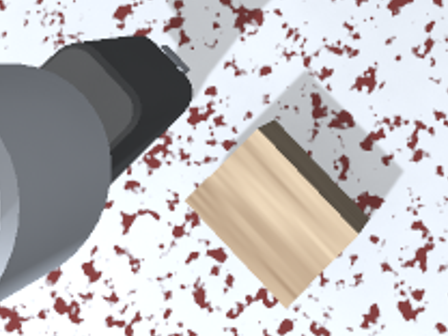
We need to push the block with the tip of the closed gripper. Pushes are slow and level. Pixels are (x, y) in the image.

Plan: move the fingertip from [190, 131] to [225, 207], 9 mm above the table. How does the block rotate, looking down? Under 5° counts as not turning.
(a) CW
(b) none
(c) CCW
c
